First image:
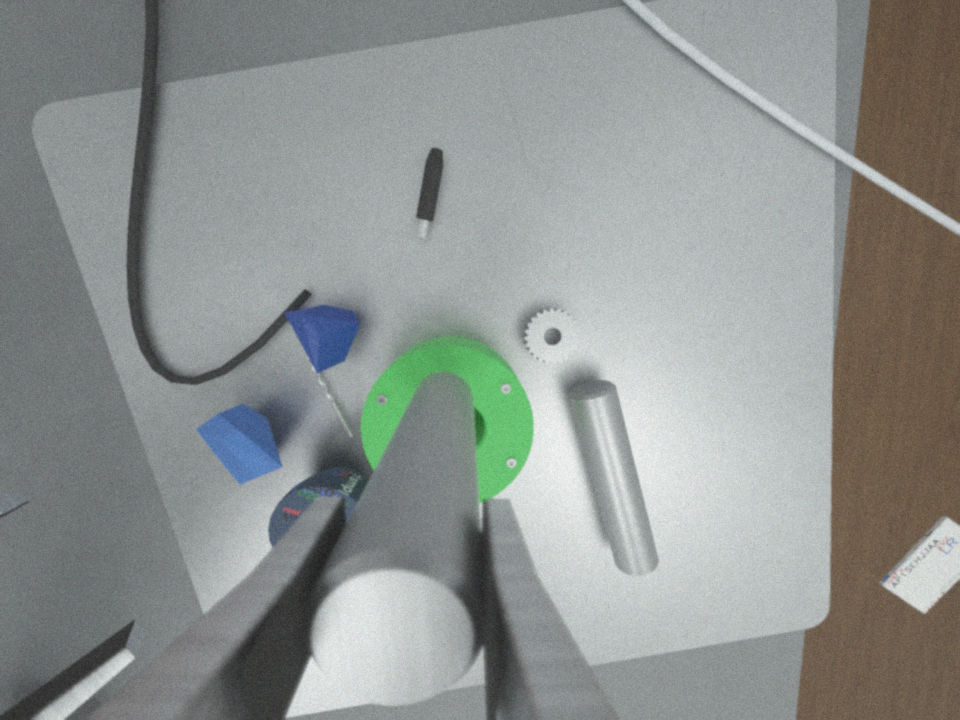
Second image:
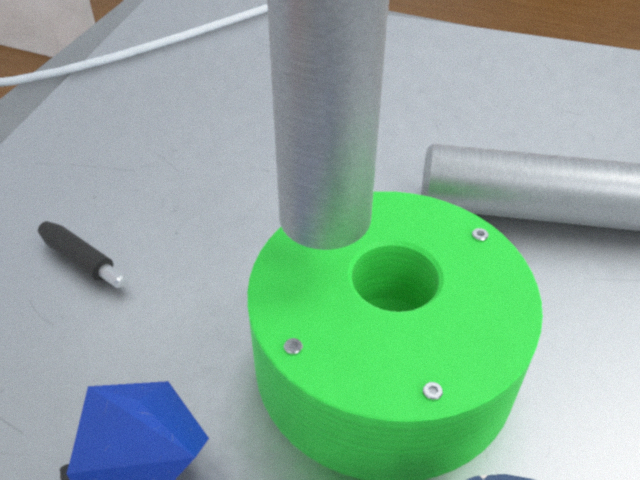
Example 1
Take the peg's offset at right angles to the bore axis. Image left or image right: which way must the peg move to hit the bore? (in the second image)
Image right

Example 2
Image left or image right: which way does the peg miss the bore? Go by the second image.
Image left

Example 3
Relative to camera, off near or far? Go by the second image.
Far

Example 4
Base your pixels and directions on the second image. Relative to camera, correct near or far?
Near

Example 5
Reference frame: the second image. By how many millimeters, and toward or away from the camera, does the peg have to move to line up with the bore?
2 mm toward the camera.
